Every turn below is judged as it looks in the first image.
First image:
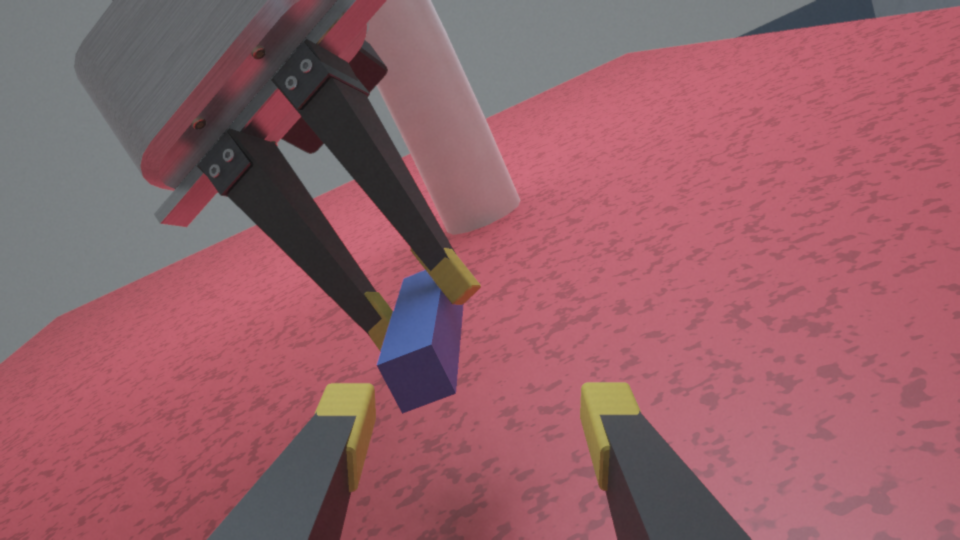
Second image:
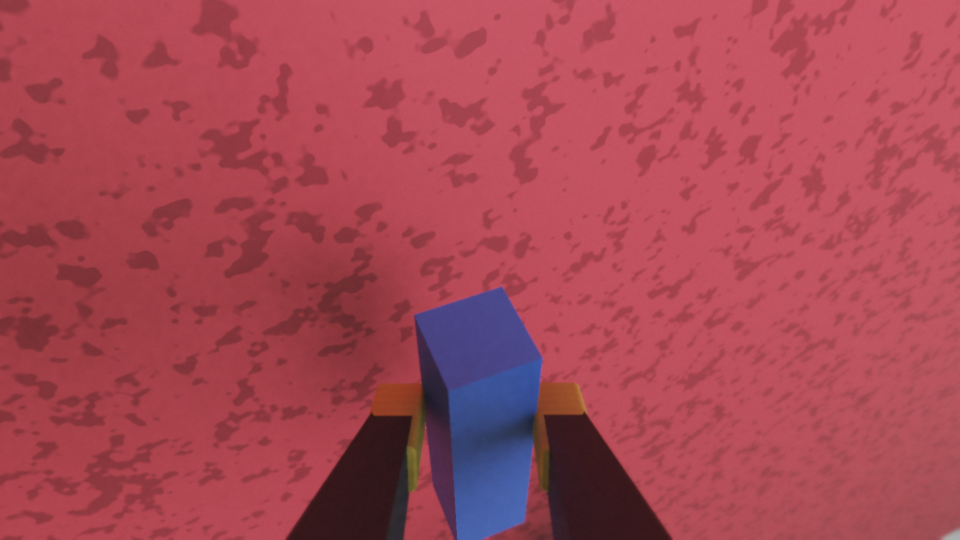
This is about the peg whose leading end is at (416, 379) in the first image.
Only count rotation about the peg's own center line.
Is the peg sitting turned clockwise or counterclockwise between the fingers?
clockwise
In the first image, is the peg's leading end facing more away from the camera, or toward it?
toward
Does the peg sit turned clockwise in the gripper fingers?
yes
